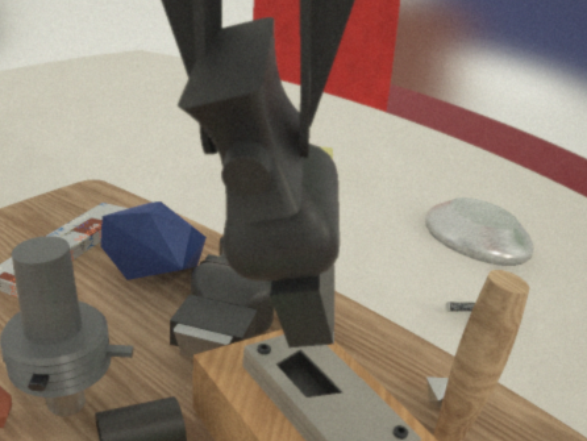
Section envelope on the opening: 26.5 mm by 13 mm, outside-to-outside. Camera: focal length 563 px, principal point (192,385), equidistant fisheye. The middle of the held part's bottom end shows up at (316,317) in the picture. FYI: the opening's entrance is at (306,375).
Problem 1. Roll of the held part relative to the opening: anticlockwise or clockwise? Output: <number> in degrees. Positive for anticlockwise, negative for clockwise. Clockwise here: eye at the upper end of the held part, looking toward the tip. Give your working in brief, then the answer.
Across its tip, its midline runs from (299,318) to (334,315)
Matched to the opening, that would run from (302,326) to (330,307)
So it's rolled about 38° clockwise
=> -38

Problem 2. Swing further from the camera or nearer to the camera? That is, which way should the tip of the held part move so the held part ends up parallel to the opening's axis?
Nearer

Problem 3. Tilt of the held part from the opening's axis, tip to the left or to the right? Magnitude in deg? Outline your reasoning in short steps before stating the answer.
Tip at (316,317)
50 mm back along its center line: (280,198)
If it were straight, that would be at (338,176)
The difference has a component of 52.4 px to the left
At about 3.54 px/mm, that's 52.4 / 3.54 = 14.8 mm
Its upper end leans asin(14.8 / 50) = 17° that way, so its tip points to the right
=> 17 deg right
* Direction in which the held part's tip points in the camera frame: [0.35, 0.57, 0.75]

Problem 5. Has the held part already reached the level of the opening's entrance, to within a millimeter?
No
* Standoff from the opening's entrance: 25.5 mm
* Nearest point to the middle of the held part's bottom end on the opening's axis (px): (316,317)
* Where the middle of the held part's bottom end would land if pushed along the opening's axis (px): (306,375)
